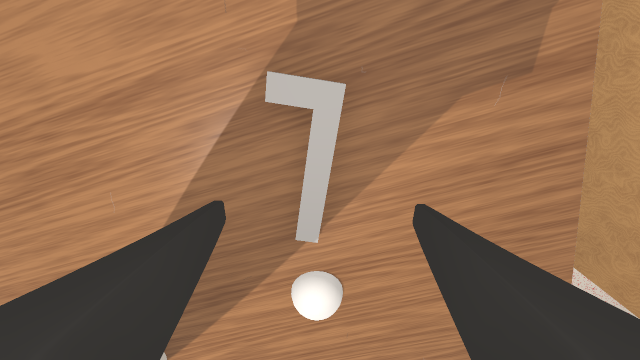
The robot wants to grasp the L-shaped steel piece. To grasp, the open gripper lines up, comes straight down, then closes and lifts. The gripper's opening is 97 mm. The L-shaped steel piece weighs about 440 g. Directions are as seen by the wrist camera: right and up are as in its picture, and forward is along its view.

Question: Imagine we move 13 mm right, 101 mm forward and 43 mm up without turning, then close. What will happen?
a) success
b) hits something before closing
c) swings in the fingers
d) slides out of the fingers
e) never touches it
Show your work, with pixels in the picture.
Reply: Open fingertips: (280, 149) and (386, 151)
Their height above the table: 4 mm
Way in: clear.
The fingers overlap it by 9 mm from their tips.
Width at the pads: 24 mm
Once gripped, the pads press on it head-on.
Weight: about 440 g
Center of mass: (312, 154), 7 mm horizontally from the middle of where it's gripped
The pads can hold that.
Answer: a

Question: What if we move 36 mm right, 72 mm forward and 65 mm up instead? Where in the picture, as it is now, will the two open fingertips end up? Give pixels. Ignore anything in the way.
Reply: (304, 118) and (426, 120)

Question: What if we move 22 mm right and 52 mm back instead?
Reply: (232, 230) and (544, 235)

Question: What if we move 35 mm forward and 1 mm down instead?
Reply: (244, 205) and (394, 208)

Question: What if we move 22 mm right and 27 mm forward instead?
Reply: (276, 205) and (433, 207)
